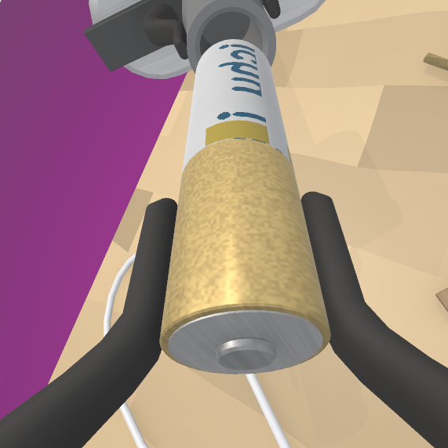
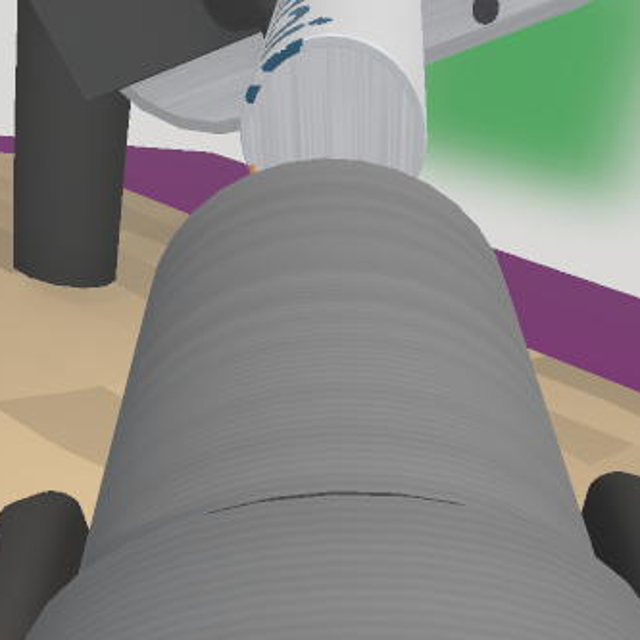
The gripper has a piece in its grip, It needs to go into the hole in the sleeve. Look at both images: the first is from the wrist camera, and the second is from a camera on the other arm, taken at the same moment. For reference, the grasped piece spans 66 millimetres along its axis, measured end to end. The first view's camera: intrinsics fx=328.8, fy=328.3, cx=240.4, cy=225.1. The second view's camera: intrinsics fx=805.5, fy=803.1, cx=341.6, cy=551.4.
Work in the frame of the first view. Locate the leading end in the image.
(233, 80)
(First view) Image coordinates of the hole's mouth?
(232, 49)
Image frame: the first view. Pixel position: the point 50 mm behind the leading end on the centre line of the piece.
(240, 240)
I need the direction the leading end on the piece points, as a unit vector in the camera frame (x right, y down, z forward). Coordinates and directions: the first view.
[-0.03, -0.74, 0.67]
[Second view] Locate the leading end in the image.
(333, 141)
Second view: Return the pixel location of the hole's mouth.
(329, 342)
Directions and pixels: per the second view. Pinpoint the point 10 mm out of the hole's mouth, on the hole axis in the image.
(327, 277)
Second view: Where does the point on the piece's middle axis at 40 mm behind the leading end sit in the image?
(350, 13)
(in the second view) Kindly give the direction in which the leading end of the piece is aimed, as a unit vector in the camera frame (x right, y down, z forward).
[-0.05, 0.75, -0.66]
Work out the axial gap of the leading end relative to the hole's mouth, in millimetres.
28.8 mm
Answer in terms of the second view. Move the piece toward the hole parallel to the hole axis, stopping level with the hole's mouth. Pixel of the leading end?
(342, 295)
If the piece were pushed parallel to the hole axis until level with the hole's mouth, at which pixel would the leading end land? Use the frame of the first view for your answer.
(224, 38)
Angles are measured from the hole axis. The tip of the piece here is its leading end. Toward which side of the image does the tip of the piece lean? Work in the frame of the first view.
Right
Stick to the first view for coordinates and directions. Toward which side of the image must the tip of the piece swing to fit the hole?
Left
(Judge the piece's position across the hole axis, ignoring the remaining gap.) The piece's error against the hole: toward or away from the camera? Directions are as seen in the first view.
Toward
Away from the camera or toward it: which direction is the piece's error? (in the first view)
Toward the camera.
